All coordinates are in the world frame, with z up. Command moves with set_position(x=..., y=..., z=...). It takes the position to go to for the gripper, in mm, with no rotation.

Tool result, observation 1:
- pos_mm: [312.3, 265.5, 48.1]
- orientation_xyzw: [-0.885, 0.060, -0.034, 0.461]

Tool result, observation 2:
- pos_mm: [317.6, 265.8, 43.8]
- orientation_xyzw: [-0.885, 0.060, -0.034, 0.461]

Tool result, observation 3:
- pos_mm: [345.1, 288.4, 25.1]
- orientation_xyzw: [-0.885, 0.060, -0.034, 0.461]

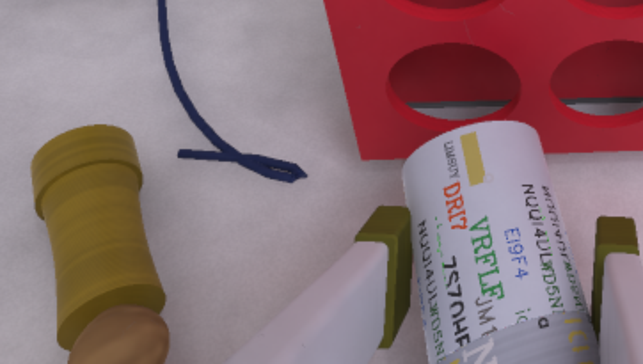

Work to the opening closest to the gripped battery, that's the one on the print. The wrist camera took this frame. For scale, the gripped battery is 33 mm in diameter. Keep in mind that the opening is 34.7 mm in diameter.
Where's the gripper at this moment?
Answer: [345.1, 288.4, 25.1]

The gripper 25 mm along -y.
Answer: set_position(x=345.1, y=263.4, z=25.1)

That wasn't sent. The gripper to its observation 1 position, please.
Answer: set_position(x=312.3, y=265.5, z=48.1)
